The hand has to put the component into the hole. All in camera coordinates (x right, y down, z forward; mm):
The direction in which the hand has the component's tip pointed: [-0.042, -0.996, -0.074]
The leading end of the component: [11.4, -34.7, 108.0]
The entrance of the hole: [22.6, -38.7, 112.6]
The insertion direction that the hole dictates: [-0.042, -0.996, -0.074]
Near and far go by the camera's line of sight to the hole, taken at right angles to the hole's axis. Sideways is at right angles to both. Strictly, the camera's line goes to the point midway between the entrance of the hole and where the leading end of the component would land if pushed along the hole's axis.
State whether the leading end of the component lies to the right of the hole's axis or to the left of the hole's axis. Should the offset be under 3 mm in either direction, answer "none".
left
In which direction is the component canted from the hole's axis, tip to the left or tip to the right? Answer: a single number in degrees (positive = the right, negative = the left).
0
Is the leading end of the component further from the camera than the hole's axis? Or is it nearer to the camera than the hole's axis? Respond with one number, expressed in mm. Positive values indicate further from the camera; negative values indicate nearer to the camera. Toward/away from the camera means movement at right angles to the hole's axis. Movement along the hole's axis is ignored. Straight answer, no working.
-6.5
